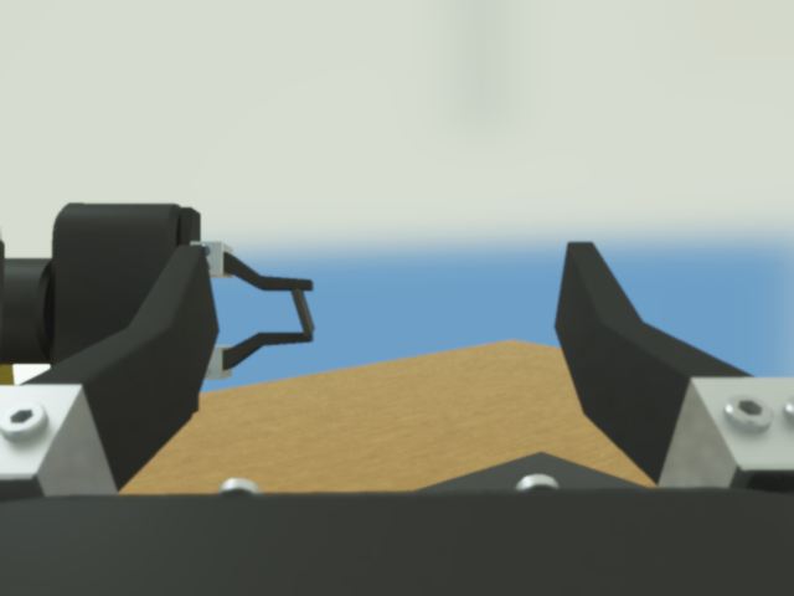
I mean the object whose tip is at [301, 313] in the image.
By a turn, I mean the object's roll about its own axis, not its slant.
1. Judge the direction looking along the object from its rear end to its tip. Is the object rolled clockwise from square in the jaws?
yes

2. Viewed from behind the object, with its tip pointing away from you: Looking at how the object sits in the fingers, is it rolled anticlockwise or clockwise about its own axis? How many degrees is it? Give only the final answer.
clockwise, 17.5°
